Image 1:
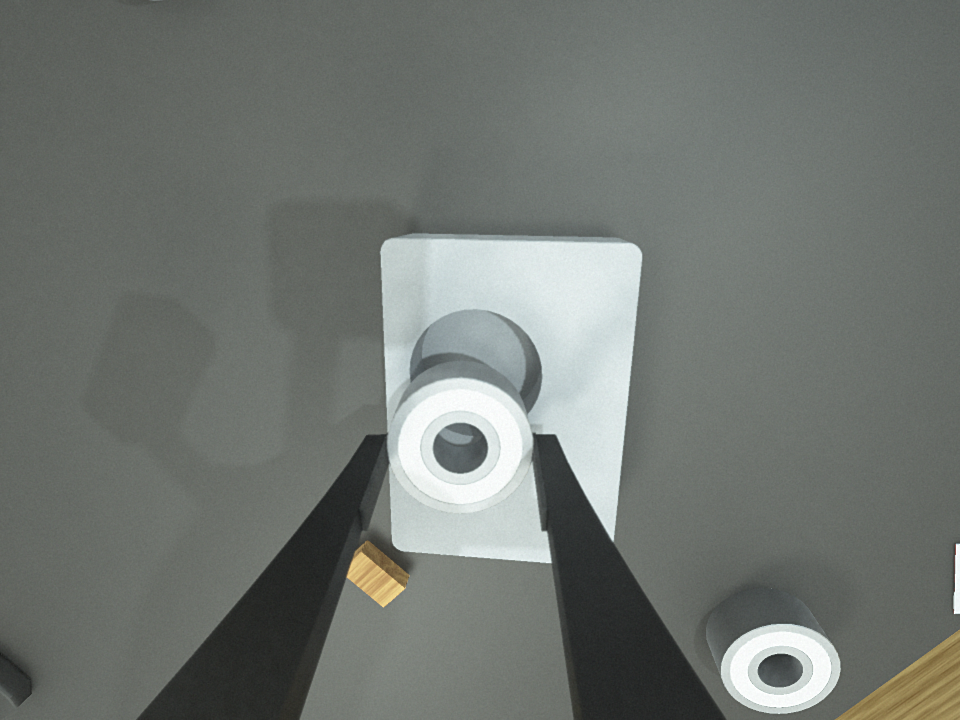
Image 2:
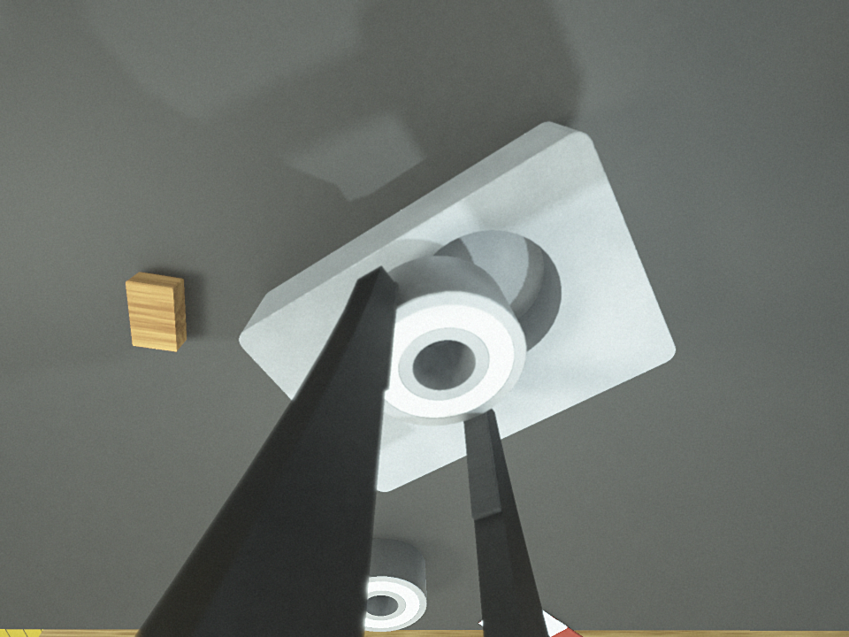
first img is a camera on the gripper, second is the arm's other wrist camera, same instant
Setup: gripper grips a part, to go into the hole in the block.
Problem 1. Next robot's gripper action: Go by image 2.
Tilt the part's tail end 4 deg left and 6 deg closer to the camera, pivoting on its leading end. Move the part 16.1 mm right and 1.1 mm closer to the camera. Then push it straight in.
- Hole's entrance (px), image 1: (475, 375)
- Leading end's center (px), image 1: (461, 424)
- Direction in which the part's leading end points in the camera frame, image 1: [-0.02, -0.25, 0.97]
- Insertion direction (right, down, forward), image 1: [0.11, -0.28, 0.95]
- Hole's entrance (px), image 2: (487, 302)
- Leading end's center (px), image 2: (433, 324)
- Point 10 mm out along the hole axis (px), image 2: (492, 319)
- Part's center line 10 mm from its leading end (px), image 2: (438, 344)
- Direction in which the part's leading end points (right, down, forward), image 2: [-0.13, -0.54, 0.83]
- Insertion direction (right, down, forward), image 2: [-0.03, -0.47, 0.88]
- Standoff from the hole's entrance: 3.3 mm
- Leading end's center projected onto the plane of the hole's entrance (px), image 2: (432, 318)
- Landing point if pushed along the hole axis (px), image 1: (462, 420)
